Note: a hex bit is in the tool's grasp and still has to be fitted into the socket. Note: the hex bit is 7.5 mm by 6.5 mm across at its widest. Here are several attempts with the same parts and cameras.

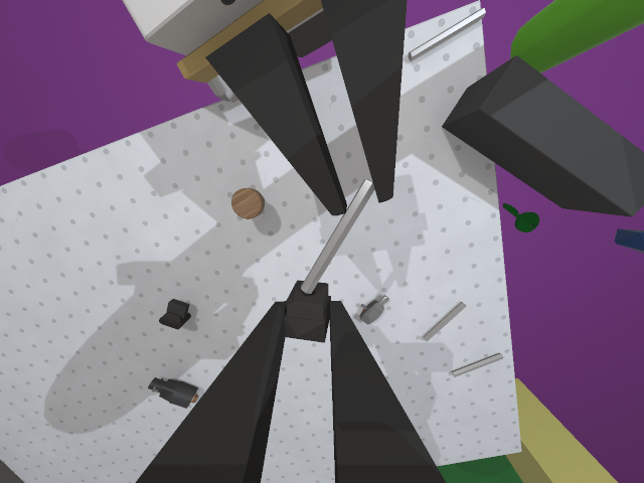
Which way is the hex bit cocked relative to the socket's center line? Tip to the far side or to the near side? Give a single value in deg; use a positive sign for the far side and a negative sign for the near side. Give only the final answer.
-5
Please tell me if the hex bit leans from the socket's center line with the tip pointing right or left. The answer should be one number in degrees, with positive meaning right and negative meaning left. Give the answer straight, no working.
-30
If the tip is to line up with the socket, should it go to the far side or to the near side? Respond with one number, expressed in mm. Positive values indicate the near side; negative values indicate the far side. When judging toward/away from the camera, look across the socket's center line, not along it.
-1.3
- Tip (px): [305, 290]
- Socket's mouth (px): [308, 291]
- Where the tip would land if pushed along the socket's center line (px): [305, 292]

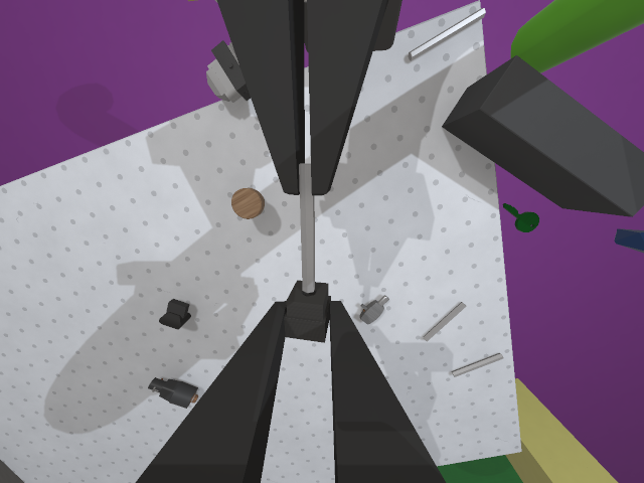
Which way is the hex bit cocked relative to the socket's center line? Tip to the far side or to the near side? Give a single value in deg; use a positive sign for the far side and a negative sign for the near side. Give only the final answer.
0
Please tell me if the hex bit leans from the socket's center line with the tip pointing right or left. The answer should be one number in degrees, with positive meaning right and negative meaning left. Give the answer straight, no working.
0
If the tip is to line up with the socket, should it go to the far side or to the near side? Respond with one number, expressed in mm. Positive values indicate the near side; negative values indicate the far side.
0.0
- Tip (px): [308, 290]
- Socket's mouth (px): [308, 291]
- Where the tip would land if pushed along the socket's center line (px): [308, 291]

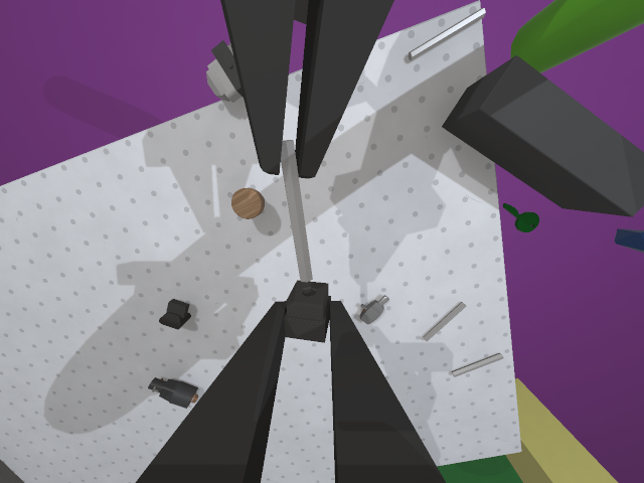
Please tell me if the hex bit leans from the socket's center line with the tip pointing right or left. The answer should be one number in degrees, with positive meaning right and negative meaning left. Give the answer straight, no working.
6
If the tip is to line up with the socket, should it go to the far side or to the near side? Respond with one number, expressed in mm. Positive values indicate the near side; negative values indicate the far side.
-4.0
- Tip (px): [306, 279]
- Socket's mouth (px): [308, 291]
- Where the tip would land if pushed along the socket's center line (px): [306, 295]

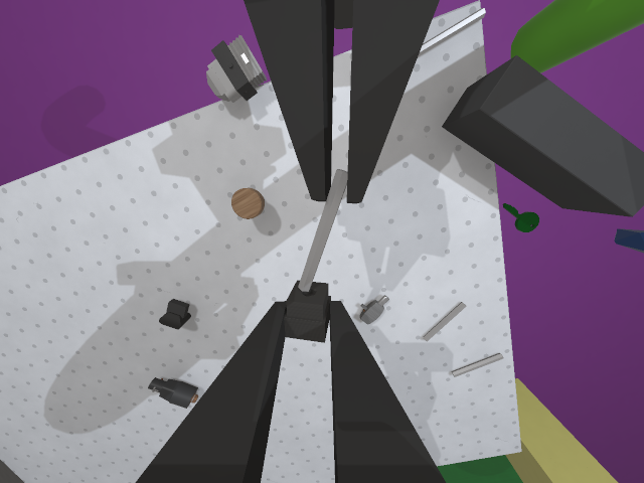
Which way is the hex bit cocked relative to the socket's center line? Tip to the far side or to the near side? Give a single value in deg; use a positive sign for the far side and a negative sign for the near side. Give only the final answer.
3
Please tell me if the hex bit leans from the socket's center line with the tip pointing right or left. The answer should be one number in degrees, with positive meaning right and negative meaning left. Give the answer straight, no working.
-17
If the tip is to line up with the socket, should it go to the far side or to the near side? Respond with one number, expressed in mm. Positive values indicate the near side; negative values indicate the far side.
1.8
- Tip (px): [304, 288]
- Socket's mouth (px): [308, 291]
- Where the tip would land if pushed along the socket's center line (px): [304, 289]

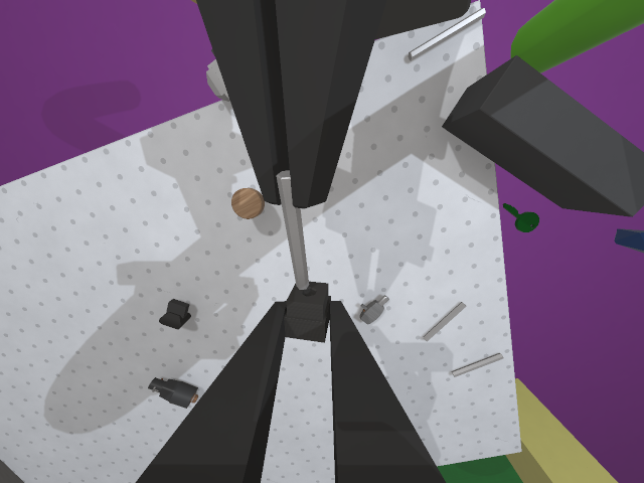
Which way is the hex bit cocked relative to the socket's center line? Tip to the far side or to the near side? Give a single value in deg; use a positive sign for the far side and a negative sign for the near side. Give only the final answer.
21
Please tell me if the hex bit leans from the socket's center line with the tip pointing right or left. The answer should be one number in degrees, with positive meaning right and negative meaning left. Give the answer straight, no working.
4
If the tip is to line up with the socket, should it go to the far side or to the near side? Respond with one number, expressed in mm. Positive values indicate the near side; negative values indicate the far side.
2.8
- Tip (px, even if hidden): [302, 285]
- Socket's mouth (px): [308, 291]
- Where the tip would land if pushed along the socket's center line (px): [302, 288]

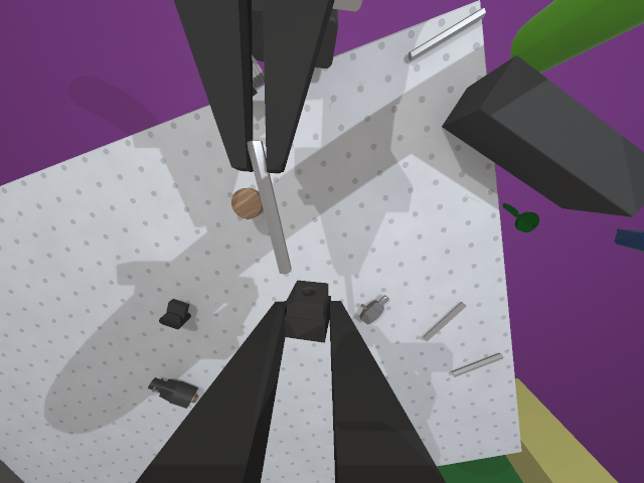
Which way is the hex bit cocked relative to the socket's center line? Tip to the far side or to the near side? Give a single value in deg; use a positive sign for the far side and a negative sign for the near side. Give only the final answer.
-3
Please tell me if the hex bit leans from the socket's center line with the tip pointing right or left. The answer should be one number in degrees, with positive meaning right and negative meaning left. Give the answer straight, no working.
9
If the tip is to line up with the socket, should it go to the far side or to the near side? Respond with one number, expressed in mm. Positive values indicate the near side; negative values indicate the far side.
4.2
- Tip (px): [285, 271]
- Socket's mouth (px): [308, 291]
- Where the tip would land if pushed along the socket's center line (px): [286, 288]
